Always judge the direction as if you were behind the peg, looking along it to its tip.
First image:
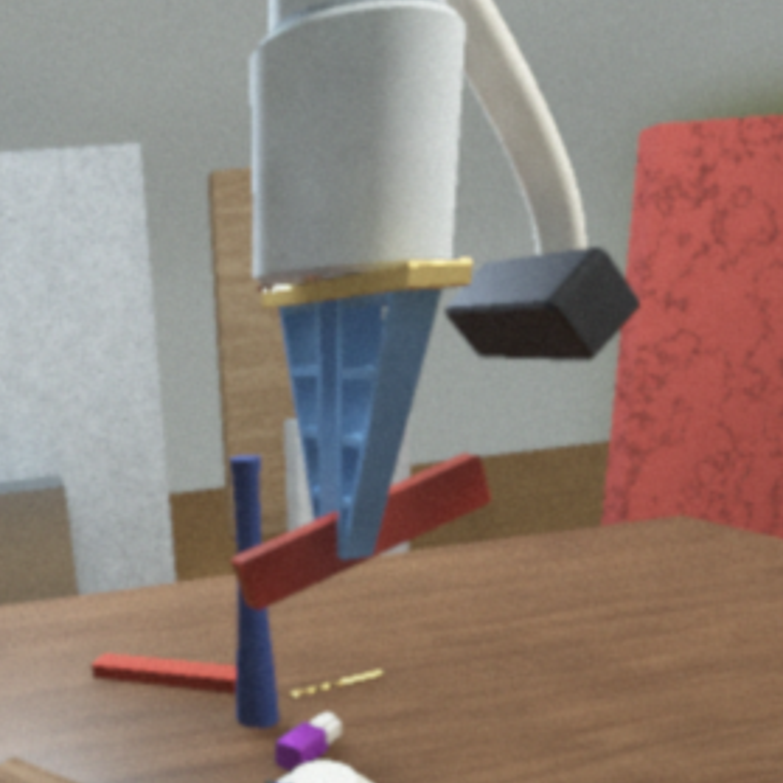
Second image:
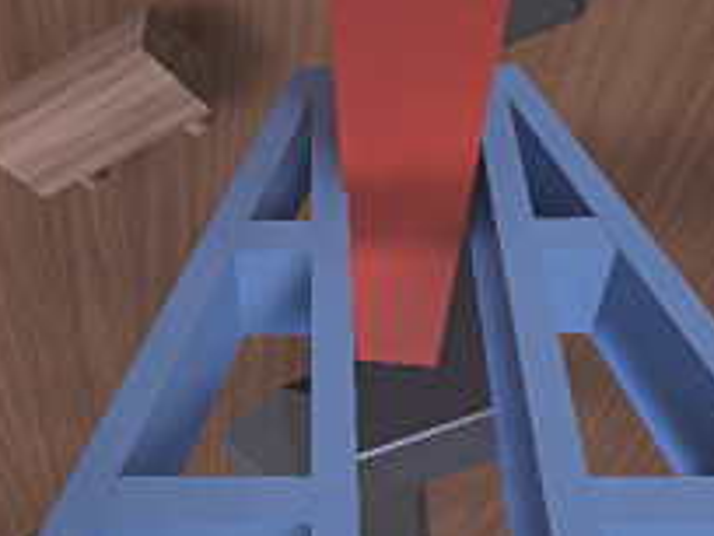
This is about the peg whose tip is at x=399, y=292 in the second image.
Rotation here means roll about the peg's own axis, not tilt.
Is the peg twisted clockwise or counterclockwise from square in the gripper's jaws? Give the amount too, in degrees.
clockwise, 6 degrees
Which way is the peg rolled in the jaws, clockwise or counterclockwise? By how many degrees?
clockwise, 6 degrees
